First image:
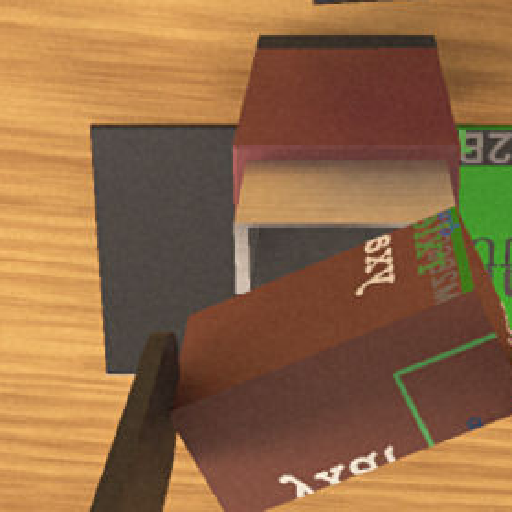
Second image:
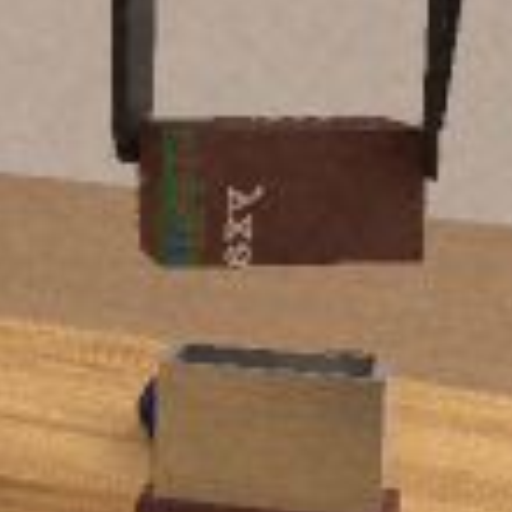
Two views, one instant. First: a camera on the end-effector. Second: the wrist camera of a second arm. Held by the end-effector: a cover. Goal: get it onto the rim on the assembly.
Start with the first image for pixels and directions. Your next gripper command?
Turn the cover 25 degrees clockwise, as seen from its tail end. Shift the cover 2.5 mm away from the camera. Then push it straight on.

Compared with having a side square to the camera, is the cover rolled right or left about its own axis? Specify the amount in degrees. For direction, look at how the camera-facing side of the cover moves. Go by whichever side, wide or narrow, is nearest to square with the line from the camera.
left, 24 degrees

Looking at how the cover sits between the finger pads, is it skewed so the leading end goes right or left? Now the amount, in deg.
0 degrees

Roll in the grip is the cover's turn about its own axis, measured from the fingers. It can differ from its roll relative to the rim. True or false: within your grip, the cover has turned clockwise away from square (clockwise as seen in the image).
False
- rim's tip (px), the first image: (346, 258)
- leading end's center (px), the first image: (347, 311)
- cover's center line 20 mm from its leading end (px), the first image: (348, 398)
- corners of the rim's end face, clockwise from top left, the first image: (234, 223), (459, 222), (457, 293), (236, 293)
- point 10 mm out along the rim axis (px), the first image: (346, 291)
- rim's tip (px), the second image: (274, 359)
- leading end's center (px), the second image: (276, 253)
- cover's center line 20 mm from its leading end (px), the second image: (279, 137)
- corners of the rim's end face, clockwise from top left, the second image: (173, 341), (390, 359), (385, 380), (157, 360)
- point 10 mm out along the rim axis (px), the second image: (276, 303)
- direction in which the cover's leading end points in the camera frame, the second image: [-0.02, 0.99, 0.12]
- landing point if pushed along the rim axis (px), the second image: (272, 363)
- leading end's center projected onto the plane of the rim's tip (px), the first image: (347, 246)

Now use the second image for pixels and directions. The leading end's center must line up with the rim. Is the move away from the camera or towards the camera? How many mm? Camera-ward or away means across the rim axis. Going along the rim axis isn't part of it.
away, 2.4 mm

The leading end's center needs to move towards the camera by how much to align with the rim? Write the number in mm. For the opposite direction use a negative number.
-2.4
